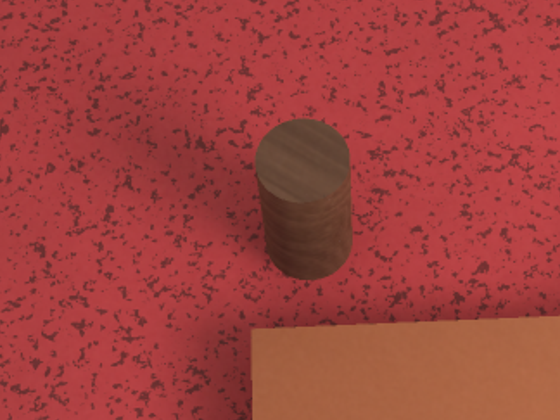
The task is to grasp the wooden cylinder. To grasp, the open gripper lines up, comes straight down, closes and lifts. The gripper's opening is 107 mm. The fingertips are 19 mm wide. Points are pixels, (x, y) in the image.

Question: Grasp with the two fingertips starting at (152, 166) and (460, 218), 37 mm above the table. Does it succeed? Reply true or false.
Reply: true
